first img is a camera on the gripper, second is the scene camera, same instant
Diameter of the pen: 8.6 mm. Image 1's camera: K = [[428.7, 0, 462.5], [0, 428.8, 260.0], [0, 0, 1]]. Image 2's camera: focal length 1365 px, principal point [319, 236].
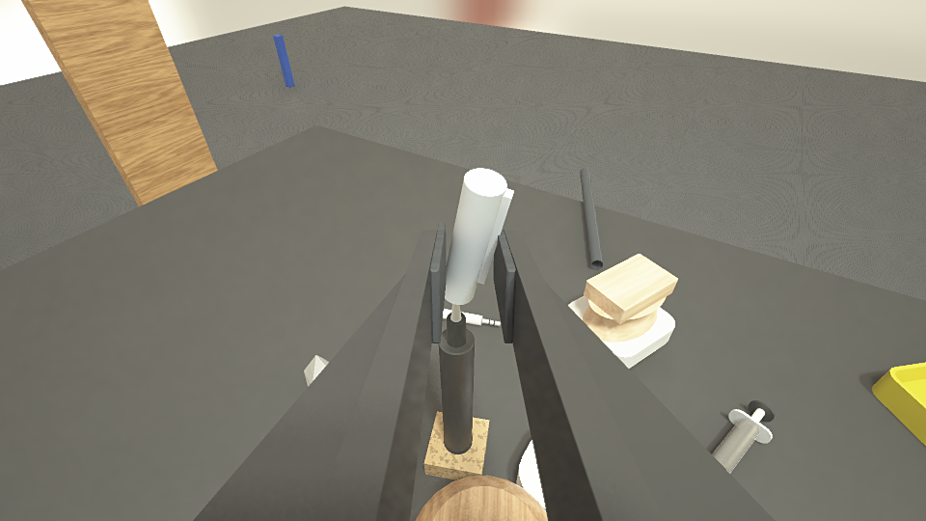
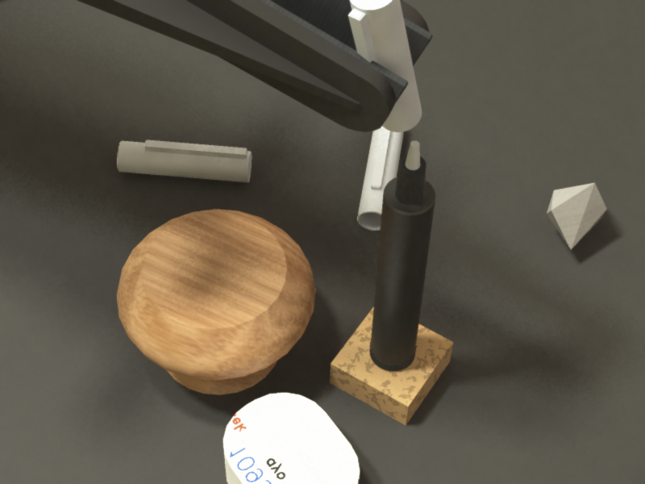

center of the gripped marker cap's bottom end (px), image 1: [457, 291]
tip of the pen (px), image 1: [456, 302]
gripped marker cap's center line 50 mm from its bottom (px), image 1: [485, 183]
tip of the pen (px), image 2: [414, 144]
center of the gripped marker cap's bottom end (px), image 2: [400, 115]
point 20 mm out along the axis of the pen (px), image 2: [420, 94]
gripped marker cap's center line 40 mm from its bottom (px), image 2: [379, 19]
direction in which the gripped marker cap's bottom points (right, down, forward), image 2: [0.18, 0.52, 0.83]
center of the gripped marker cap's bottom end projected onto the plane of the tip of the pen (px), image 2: [397, 140]
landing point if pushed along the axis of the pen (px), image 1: [457, 312]

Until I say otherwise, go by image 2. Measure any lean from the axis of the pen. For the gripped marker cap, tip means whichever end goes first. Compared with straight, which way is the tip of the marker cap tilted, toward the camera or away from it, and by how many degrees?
Away from the camera, 7°

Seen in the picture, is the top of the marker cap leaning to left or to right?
left

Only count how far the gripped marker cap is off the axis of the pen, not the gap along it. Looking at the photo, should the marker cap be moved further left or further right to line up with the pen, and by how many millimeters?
Further right, 4.8 mm

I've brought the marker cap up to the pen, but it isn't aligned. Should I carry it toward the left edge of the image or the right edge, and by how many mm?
The right edge, 4.8 mm

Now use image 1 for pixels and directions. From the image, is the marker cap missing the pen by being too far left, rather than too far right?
No

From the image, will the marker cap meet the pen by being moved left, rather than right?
Yes
